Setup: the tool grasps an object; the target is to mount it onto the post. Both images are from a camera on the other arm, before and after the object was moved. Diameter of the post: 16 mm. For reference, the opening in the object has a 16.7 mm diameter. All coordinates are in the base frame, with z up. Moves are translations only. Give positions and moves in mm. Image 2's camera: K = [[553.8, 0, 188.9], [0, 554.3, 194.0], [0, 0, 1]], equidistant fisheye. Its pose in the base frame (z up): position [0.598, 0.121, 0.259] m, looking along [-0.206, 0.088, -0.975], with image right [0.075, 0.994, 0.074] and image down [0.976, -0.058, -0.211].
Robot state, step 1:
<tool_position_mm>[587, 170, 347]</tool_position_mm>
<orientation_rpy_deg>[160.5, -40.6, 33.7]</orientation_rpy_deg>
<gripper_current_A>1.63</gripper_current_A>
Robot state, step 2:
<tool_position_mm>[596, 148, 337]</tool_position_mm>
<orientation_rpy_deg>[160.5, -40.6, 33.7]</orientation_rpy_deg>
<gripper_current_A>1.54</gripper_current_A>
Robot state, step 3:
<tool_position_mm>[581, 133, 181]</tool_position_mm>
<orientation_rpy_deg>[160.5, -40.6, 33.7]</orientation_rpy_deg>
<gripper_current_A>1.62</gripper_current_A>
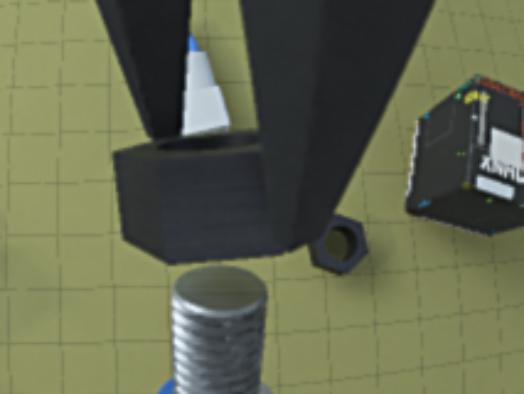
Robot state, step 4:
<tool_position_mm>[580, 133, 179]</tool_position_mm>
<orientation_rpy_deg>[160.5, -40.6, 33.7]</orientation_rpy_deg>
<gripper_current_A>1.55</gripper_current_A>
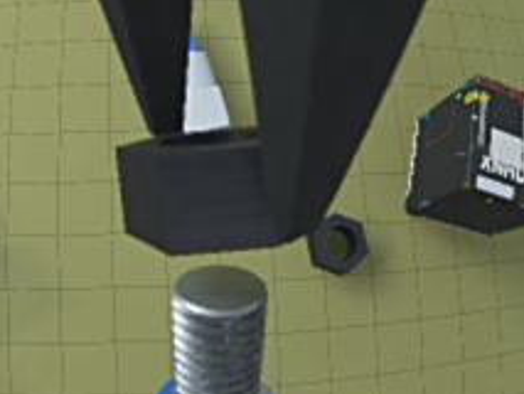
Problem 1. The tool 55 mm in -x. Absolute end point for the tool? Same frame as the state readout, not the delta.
[525, 133, 179]

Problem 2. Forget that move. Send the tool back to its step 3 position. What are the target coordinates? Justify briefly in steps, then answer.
Now at [580, 133, 179]
Move by [1, 0, 2]
x: 580 + 1 = 581
y: 133 + 0 = 133
z: 179 + 2 = 181
So: [581, 133, 181]
